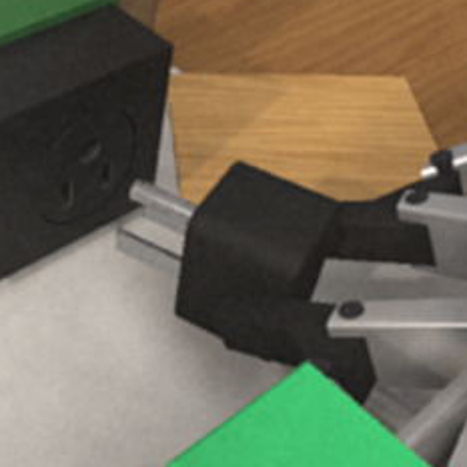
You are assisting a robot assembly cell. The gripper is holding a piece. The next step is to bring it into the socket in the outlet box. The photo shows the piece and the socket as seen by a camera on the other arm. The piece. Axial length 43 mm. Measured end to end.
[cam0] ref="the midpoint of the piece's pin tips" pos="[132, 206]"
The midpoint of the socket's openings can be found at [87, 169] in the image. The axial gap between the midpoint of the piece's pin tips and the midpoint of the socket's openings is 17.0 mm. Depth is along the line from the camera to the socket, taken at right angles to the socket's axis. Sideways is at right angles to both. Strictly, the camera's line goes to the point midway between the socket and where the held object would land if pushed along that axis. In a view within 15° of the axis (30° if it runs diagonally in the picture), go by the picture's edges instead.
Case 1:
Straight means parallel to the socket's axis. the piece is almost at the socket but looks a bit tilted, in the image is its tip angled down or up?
its tip is angled down.
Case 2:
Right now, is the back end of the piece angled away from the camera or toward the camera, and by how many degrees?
Away from the camera, 11 degrees
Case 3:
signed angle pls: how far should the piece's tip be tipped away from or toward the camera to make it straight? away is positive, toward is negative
+11°
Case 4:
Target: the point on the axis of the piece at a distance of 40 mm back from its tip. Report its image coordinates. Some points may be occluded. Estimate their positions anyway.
[293, 280]
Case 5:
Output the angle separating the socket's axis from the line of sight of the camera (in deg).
55 deg
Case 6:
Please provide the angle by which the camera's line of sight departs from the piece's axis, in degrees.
70 deg
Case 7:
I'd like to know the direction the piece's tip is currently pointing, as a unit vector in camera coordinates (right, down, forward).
[-0.81, -0.42, 0.40]
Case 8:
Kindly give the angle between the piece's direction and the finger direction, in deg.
27 deg
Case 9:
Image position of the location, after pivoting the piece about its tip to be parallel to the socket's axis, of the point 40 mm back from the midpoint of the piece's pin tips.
[256, 316]
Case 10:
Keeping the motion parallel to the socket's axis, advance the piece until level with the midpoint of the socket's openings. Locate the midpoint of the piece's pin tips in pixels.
[87, 167]
